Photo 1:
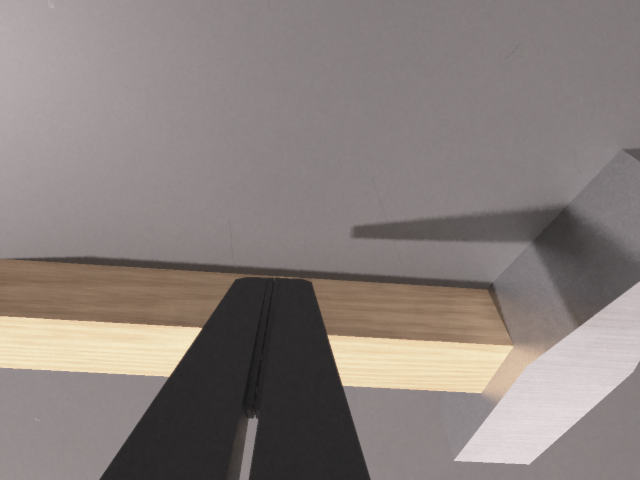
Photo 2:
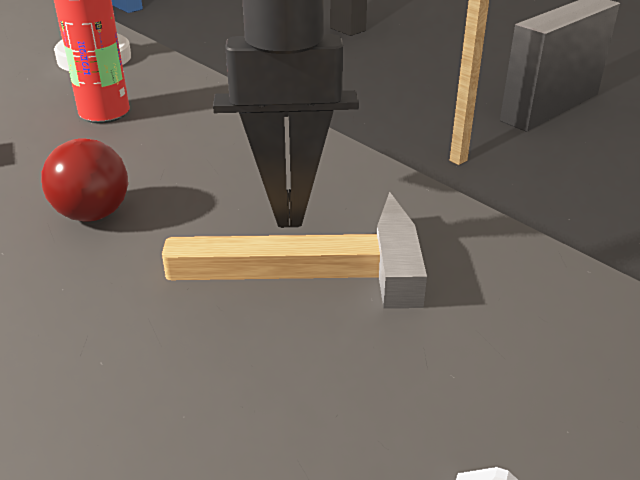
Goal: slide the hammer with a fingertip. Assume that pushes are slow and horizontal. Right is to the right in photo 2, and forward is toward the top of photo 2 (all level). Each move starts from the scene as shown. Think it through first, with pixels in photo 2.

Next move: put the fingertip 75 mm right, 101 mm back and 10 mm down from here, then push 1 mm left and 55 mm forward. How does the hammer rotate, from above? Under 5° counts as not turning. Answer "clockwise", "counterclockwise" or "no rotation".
Center of mass: [386, 254]
Path: [395, 322] to [387, 272]
Looking along the push, its line passes 1 mm left of the center of mass.
That leaves almost no lever to turn it.
Answer: no rotation

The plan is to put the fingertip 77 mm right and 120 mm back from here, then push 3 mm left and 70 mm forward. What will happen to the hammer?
Center of mass: [386, 254]
Path: [402, 331] to [389, 266]
The line of the push goes through the center of mass.
That leaves almost no lever to turn it.
Answer: It slides along with almost no turn.

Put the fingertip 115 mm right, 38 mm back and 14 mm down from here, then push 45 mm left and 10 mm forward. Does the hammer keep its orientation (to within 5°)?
Center of mass: [386, 254]
Path: [440, 269] to [380, 262]
Looking along the push, its line passes 2 mm right of the center of mass.
That leaves almost no lever to turn it.
Answer: Yes.

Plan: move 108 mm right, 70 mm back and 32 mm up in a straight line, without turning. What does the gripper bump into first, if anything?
Path of the gripper's tip: [289, 226] to [444, 246]
Height above the table: 19 mm to 50 mm
Nothing is in the way.
Answer: Nothing

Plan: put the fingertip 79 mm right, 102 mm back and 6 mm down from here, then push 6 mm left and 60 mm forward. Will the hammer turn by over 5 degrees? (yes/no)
Center of mass: [386, 254]
Path: [402, 319] to [386, 264]
Looking along the push, its line passes 2 mm left of the center of mass.
That leaves almost no lever to turn it.
Answer: no
